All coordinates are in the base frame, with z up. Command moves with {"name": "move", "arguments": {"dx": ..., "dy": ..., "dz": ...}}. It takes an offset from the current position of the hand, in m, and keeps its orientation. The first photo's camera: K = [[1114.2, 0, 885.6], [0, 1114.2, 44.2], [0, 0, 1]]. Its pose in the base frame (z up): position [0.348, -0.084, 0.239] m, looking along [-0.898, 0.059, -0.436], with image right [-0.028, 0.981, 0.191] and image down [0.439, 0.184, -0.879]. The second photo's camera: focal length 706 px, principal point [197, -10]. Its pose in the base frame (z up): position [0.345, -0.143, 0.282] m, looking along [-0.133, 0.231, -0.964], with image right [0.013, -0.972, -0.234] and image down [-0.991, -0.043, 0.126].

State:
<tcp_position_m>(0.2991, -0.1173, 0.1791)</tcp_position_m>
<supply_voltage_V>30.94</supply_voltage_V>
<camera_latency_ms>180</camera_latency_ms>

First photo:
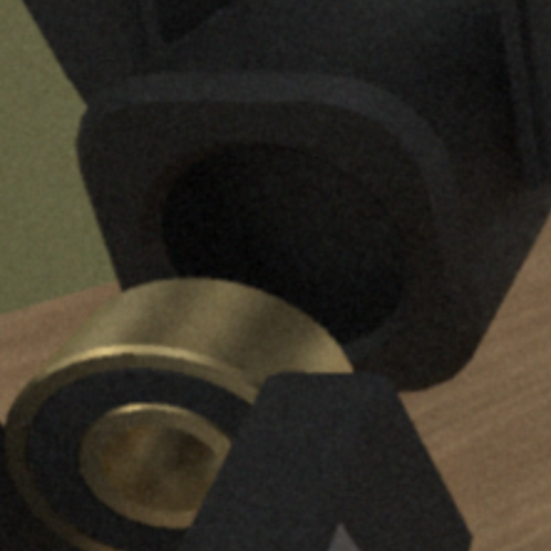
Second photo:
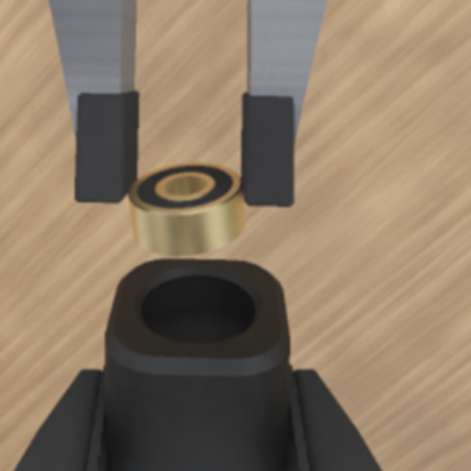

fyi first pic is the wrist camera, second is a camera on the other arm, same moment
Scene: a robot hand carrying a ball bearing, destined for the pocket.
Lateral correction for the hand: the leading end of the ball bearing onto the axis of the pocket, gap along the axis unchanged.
{"name": "move", "arguments": {"dx": -0.0001, "dy": -0.0020, "dz": 0.0018}}
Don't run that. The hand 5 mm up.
{"name": "move", "arguments": {"dx": 0.0000, "dy": 0.0000, "dz": 0.0050}}
